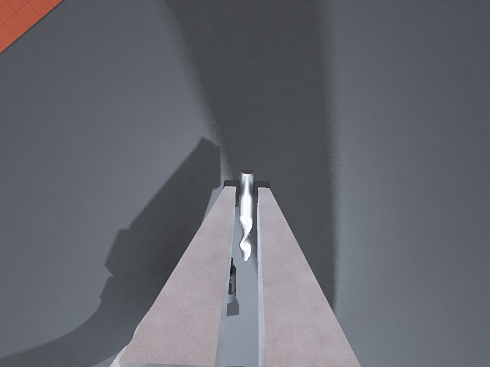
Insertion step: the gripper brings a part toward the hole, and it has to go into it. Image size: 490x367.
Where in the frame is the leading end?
x=244, y=256
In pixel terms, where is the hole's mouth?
x=226, y=269
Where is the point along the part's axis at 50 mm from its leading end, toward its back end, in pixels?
x=246, y=205
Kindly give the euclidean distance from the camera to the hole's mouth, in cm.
22.0 cm
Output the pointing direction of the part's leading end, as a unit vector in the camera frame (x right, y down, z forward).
[-0.02, 0.87, 0.49]
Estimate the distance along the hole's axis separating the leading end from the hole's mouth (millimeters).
7.2 mm
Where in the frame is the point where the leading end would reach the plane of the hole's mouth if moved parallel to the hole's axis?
x=244, y=262
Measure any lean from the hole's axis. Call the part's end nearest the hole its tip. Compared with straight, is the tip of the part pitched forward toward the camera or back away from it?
The tip is pitched forward toward the camera.
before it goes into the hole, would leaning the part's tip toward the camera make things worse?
yes
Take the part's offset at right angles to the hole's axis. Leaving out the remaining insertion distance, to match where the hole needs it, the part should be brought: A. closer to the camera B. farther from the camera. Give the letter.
A
